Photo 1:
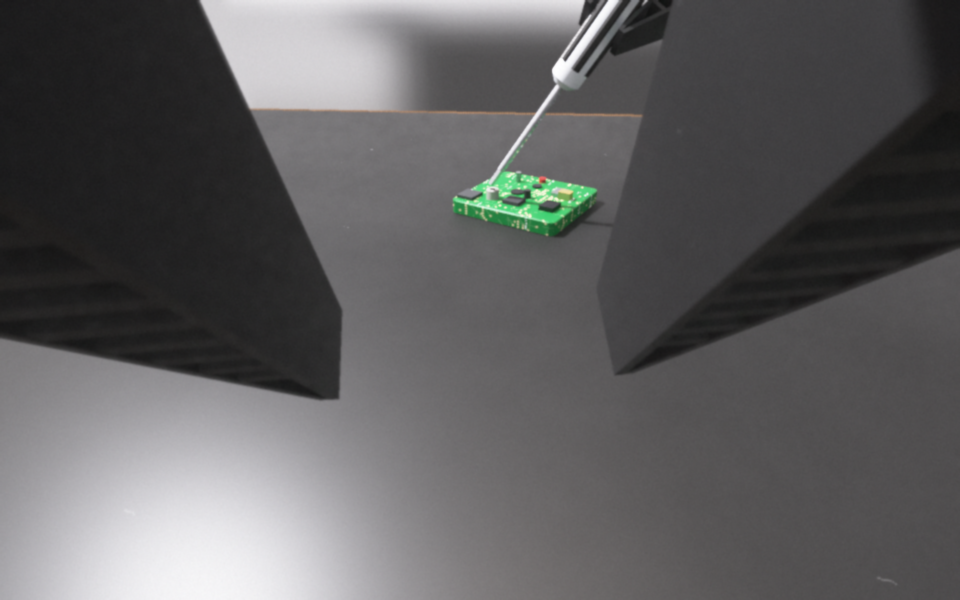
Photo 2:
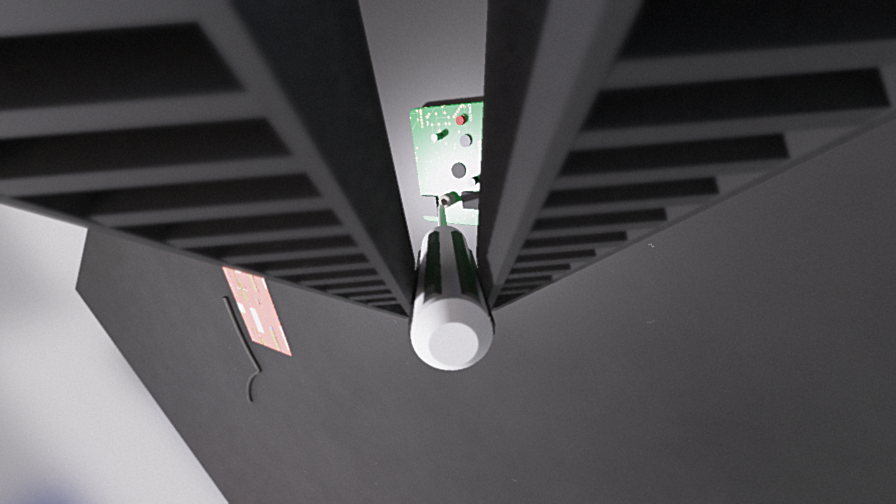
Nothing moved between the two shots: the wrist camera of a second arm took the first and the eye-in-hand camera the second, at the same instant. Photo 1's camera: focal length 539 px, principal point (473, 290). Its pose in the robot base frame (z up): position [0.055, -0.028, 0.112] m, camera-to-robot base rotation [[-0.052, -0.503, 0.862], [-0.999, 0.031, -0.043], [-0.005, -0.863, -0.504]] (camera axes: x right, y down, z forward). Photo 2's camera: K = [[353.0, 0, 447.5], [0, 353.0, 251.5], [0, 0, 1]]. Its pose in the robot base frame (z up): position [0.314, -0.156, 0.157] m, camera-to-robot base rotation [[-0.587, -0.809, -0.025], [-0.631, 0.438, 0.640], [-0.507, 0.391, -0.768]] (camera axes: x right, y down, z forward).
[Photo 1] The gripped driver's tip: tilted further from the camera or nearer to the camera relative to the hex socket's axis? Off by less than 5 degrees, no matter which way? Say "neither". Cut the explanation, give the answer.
further

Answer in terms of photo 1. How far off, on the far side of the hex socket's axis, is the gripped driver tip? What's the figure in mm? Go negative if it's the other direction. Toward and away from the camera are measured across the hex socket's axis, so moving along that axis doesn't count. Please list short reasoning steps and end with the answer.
Photo 1: tip at (491, 183), hex socket at (492, 188)
Photo 2: tip at (441, 207), hex socket at (444, 201)
Let g be the gap along the axis, d the offset away from photo 1's camera, and s the offset to the right in photo 1
s ≈ -1.0 mm
In photo 1 it looks 2.6 mm out along the axis: 0.94 g + 0.34 d = 2.6
In photo 2 it looks 1.7 mm across the axis (down is positive): -1.0 d - 0.08 s = 1.7
Solving: g = 3.4 mm, d = -1.6 mm
Final answer: -1.6

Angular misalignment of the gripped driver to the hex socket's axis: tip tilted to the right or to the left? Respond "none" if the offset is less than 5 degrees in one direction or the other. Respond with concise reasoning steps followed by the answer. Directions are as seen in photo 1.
Tip at (491, 183)
50 mm back along its center line: (546, 106)
If it were straight, that would be at (492, 84)
The difference has a component of 53.6 px to the right
At about 2.09 px/mm, that's 53.6 / 2.09 = 25.6 mm
Its back end leans asin(25.6 / 50) = 31° that way, so its tip points to the left
Final answer: left

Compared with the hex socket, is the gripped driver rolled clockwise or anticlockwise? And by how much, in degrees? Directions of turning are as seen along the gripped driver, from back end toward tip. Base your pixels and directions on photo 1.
Can't tell exactly from this view: somewhere between 11 degrees clockwise and 25 degrees anticlockwise. I'd look again from closer, or from another side.
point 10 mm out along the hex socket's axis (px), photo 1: (493, 170)
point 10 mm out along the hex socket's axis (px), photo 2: (433, 207)
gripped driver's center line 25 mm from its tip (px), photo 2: (442, 218)
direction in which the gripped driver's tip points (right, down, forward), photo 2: [-0.04, -0.31, 0.95]
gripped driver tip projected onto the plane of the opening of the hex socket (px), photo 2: (444, 205)
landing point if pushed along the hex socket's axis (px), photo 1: (491, 189)

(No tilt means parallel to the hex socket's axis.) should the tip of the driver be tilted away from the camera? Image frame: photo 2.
no
